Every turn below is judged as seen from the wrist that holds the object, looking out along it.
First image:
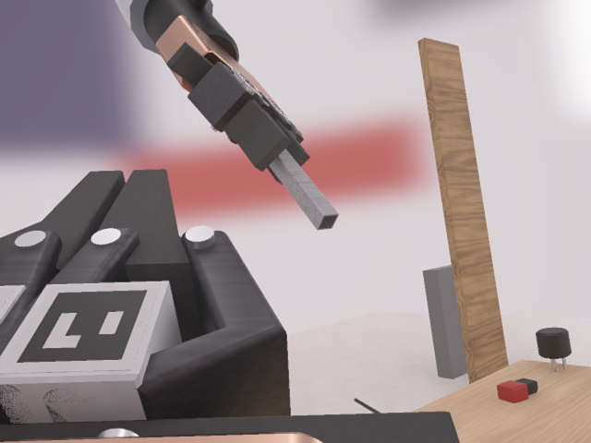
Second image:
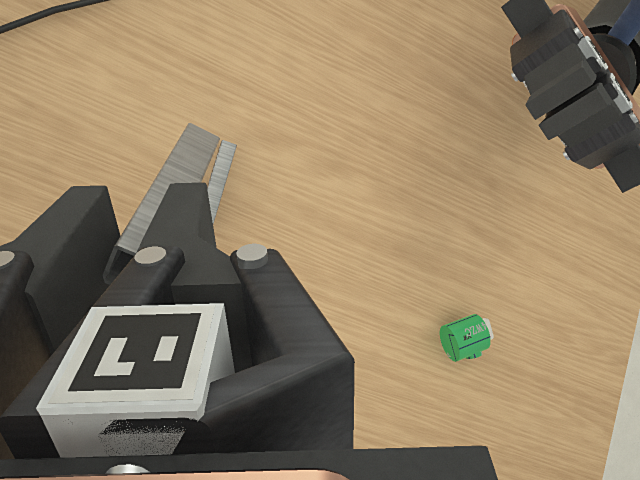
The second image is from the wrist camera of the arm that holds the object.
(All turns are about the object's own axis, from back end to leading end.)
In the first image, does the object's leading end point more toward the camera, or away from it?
toward
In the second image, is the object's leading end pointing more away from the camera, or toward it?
away
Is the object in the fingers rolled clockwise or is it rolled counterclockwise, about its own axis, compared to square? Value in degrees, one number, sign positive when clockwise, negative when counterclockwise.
30
